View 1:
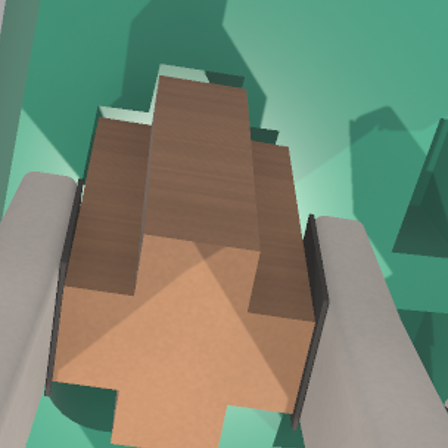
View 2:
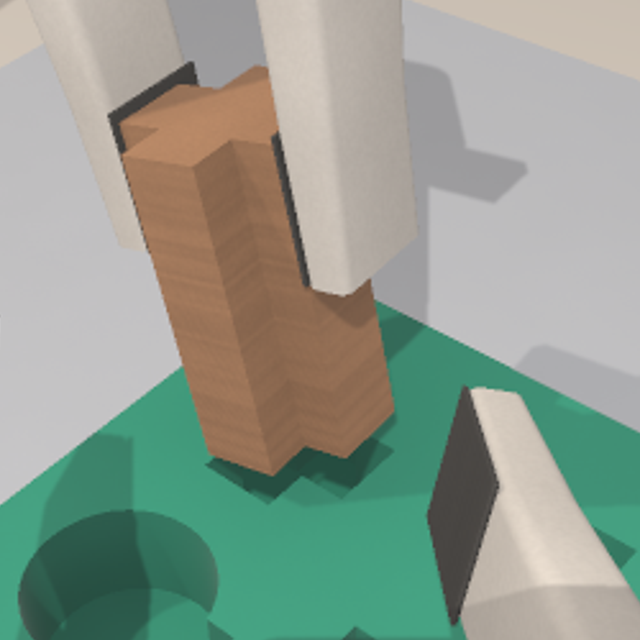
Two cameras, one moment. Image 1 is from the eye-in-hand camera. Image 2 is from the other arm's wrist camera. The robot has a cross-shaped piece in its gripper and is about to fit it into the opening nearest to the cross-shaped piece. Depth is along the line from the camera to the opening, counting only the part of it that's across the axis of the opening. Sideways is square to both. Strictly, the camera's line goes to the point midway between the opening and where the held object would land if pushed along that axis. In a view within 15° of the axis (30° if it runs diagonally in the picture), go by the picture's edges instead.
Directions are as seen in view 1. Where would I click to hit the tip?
(187, 171)
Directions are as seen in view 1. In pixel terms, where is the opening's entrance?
(181, 157)
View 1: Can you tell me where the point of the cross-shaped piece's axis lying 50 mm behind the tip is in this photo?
(183, 319)
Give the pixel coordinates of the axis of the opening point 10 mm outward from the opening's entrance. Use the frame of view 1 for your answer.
(192, 183)
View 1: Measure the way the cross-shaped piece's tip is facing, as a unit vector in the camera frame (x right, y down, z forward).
[-0.01, -0.50, 0.87]
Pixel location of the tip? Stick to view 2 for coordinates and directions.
(297, 412)
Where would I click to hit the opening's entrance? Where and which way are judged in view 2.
(297, 432)
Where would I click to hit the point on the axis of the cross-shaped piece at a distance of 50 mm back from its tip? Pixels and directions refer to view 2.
(236, 161)
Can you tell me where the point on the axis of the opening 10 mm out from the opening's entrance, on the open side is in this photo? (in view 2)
(295, 393)
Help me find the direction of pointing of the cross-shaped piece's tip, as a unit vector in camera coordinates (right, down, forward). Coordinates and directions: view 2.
[0.21, 0.78, 0.59]
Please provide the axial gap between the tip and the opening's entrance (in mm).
5.3 mm
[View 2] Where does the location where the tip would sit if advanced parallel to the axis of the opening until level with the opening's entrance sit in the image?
(297, 432)
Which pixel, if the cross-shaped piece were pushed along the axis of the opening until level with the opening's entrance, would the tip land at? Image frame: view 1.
(181, 157)
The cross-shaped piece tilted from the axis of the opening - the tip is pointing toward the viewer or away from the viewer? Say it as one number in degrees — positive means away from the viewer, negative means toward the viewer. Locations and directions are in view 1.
8
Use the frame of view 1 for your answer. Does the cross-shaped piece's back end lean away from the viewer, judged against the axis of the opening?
No
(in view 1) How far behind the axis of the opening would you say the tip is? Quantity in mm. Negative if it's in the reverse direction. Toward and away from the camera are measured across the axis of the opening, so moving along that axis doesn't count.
0.0
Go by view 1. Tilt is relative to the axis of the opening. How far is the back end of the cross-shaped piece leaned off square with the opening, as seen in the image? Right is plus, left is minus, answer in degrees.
-10°
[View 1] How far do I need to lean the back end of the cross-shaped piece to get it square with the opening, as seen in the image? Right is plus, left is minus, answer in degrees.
10°
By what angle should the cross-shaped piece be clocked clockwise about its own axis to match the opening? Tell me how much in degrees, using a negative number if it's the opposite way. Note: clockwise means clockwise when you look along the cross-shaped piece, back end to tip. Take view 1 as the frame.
4
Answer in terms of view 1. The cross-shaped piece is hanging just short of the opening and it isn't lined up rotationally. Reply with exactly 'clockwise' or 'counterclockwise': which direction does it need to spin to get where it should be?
clockwise
